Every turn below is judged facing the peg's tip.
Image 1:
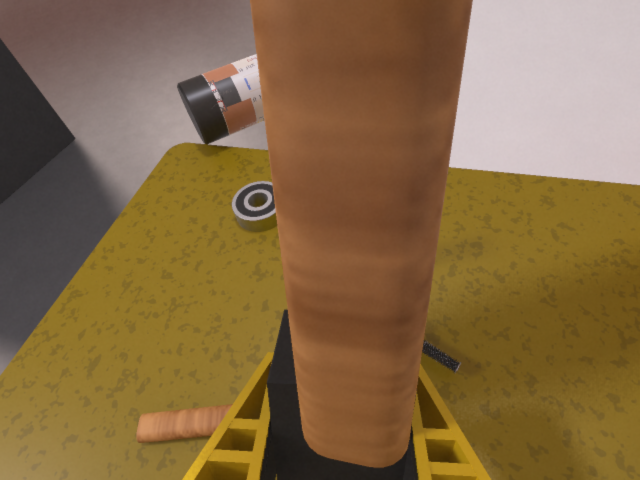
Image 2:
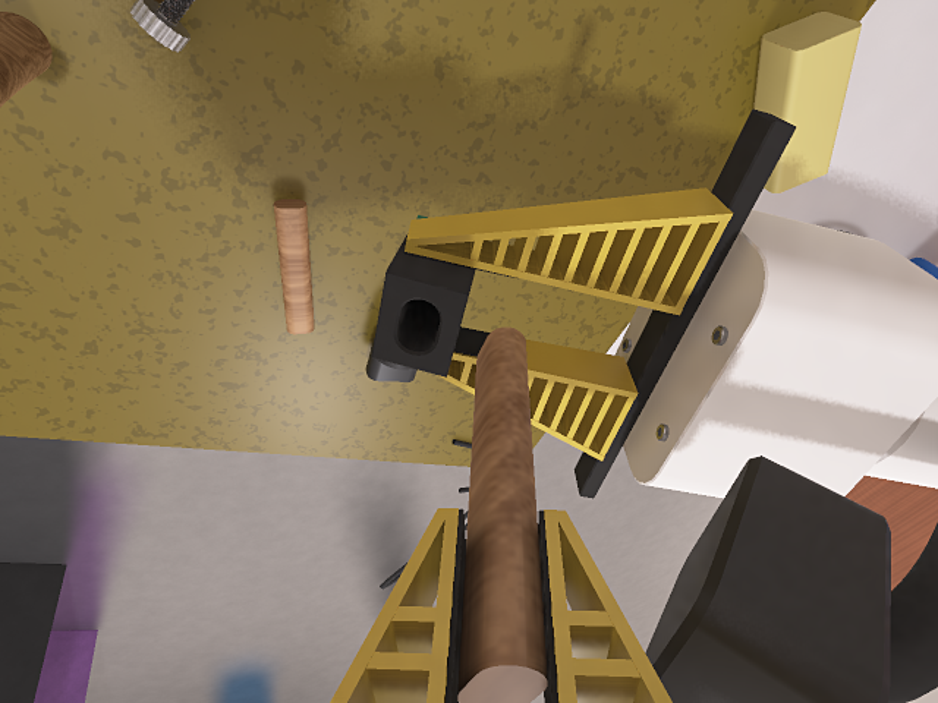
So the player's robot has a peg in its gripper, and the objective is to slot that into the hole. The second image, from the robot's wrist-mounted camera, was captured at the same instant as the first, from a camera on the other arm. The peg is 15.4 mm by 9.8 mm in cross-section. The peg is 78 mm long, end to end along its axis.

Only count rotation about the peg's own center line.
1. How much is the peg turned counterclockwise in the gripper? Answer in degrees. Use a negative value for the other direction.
25
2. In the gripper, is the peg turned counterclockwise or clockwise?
Counterclockwise
